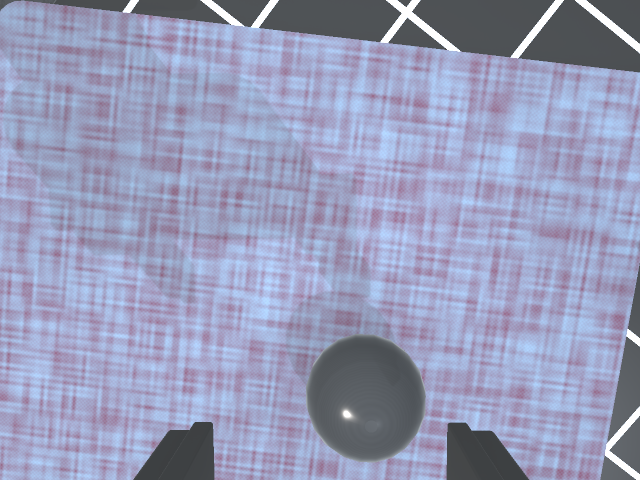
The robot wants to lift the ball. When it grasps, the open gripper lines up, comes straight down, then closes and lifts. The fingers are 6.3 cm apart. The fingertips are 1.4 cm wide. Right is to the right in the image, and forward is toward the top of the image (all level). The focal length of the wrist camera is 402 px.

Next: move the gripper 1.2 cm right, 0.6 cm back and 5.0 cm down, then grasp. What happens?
It's held firmly, and lifts cleanly.

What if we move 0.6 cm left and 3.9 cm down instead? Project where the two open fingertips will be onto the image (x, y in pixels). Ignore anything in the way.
(227, 387) and (398, 388)

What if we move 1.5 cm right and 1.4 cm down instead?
(277, 424) and (483, 425)

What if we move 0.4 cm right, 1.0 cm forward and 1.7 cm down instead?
(242, 387) and (444, 387)

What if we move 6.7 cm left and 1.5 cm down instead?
(14, 420) and (214, 420)
